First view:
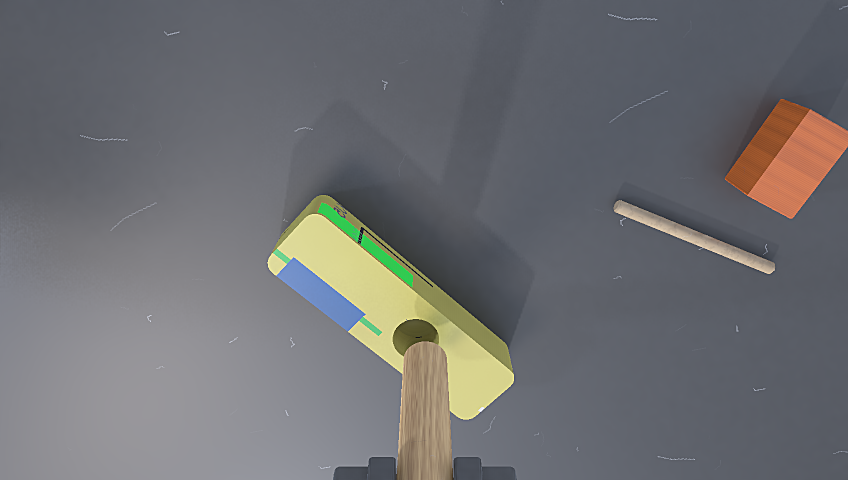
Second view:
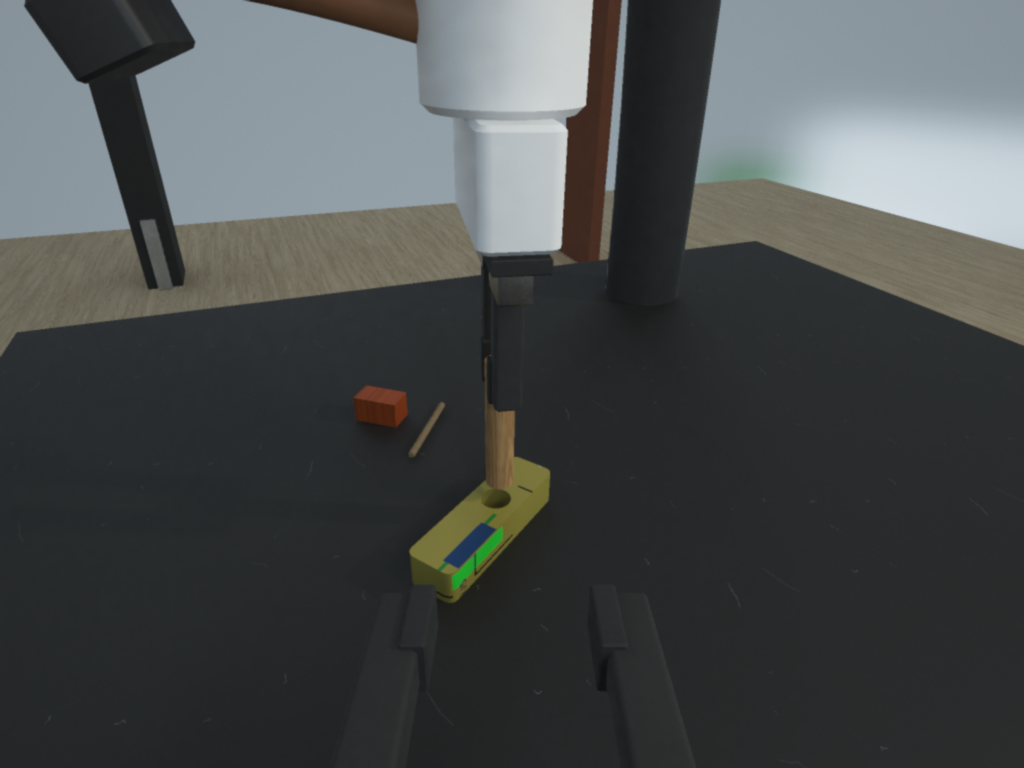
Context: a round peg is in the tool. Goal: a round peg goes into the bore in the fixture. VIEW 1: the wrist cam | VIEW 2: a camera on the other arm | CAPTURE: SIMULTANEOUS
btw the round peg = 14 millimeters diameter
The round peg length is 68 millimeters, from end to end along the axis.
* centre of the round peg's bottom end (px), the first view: (425, 360)
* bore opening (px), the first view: (415, 339)
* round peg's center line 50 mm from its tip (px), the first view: (424, 468)
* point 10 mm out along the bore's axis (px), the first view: (415, 355)
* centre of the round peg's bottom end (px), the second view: (499, 480)
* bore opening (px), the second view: (495, 498)
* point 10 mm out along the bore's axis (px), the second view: (495, 482)
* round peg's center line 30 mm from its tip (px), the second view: (499, 431)
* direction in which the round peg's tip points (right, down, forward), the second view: [-0.01, 0.87, 0.50]
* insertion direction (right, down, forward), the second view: [-0.02, 0.87, 0.49]
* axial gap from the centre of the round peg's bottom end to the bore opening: 0.9 cm
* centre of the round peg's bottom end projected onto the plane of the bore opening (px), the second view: (499, 494)
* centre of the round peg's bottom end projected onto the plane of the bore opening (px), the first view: (425, 345)
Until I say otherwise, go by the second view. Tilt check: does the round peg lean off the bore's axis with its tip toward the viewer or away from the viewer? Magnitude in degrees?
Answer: 0 degrees
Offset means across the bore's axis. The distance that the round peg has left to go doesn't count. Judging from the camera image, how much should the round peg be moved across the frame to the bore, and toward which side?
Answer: 2 mm toward the left
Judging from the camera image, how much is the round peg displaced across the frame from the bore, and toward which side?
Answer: 2 mm toward the right
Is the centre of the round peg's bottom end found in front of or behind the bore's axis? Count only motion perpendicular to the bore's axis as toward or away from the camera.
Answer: behind
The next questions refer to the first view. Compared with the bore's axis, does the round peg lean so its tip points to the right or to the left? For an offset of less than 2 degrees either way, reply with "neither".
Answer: neither
